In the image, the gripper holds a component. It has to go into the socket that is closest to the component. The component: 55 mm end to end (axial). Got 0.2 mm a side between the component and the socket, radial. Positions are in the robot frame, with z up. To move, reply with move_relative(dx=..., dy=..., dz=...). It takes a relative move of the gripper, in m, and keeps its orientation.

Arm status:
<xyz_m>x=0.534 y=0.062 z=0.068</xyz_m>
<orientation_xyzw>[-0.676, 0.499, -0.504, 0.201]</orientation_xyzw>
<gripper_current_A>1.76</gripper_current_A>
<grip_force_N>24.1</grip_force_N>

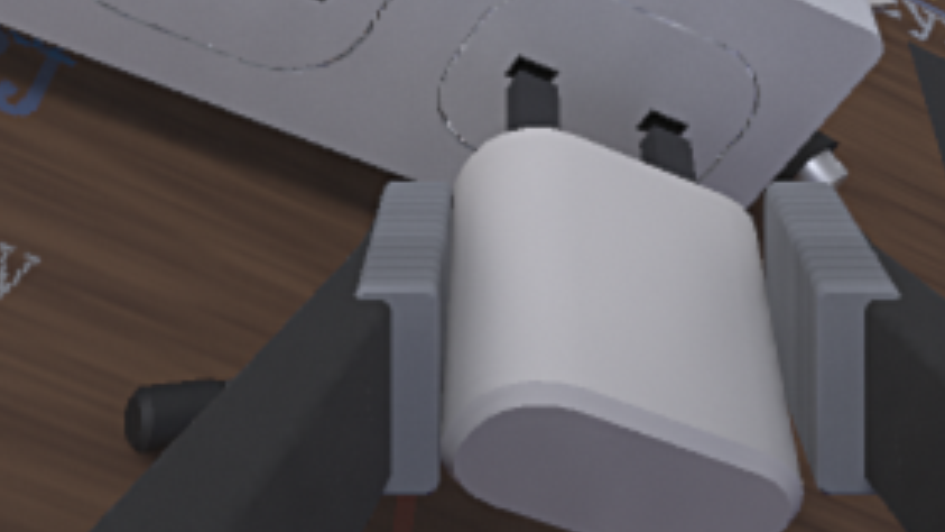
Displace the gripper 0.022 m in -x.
move_relative(dx=-0.022, dy=0.000, dz=0.000)
